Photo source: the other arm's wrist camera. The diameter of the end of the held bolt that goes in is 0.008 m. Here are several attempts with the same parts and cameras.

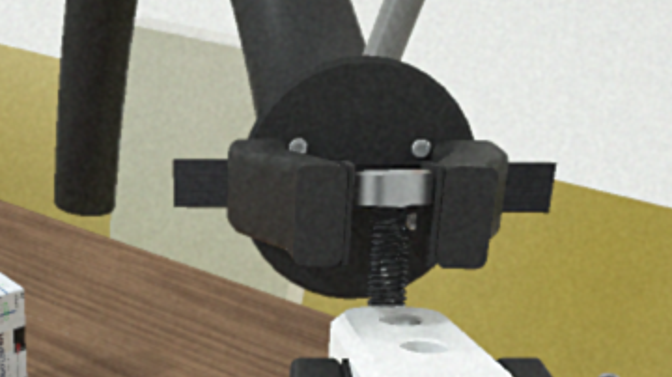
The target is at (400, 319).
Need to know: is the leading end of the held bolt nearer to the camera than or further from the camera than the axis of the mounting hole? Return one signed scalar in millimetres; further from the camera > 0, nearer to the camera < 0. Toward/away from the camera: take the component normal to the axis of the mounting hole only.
-4.5
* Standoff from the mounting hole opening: 3.8 mm

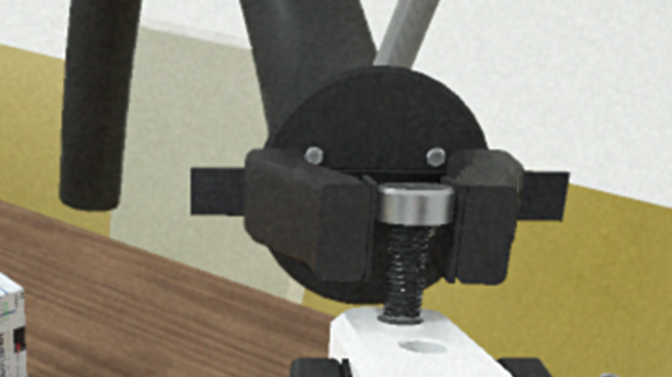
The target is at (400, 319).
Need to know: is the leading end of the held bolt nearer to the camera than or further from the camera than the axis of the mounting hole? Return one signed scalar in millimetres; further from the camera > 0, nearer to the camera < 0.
0.1
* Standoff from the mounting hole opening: 0.7 mm

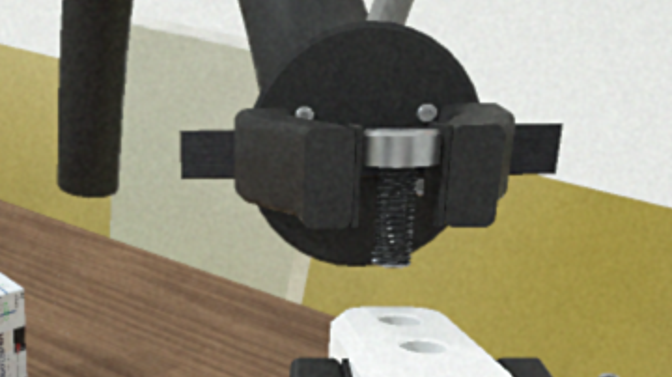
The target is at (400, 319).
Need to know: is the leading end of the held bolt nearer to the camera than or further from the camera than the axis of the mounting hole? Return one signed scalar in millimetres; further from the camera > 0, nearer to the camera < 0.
2.0
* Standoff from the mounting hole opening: 10.9 mm

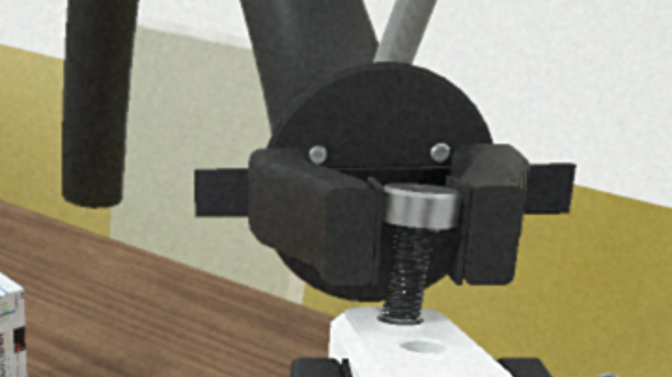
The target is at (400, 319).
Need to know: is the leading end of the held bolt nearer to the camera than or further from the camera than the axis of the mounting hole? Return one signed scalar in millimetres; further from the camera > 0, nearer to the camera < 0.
-0.1
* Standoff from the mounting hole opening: 0.4 mm

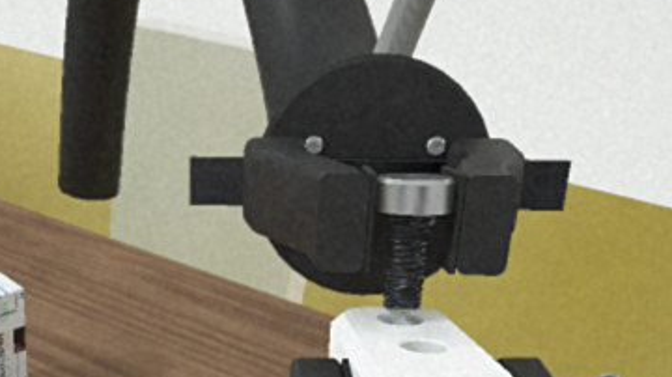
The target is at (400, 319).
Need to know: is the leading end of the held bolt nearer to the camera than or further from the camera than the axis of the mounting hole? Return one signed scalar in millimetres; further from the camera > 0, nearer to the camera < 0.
0.0
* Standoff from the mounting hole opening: 2.5 mm

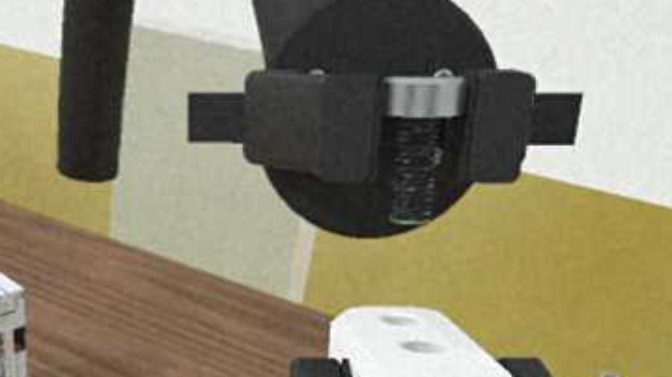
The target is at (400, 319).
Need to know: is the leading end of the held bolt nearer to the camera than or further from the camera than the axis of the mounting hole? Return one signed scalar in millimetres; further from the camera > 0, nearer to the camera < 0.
0.0
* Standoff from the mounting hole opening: 20.1 mm

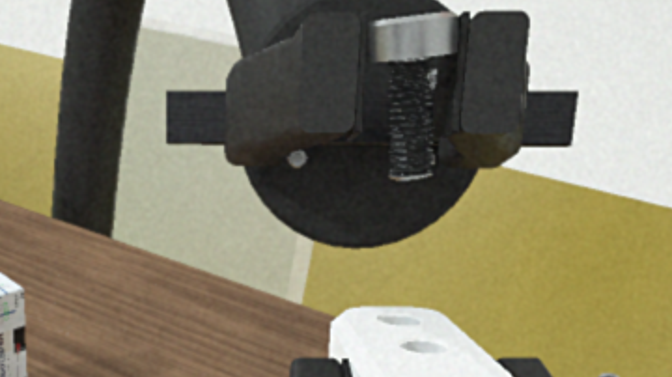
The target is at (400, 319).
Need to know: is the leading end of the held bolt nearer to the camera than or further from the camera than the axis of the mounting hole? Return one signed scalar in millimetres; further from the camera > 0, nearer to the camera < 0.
-9.6
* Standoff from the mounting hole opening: 29.4 mm

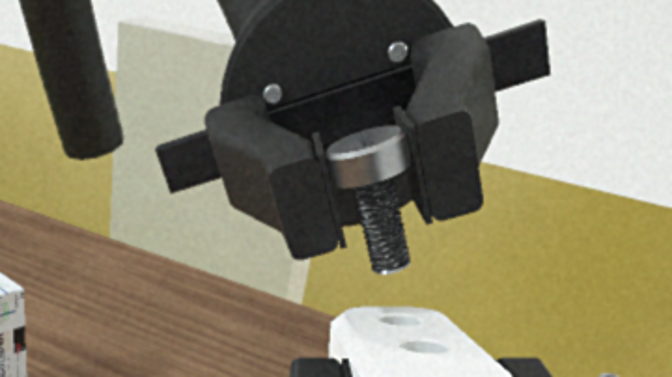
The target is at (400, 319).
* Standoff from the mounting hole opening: 11.0 mm
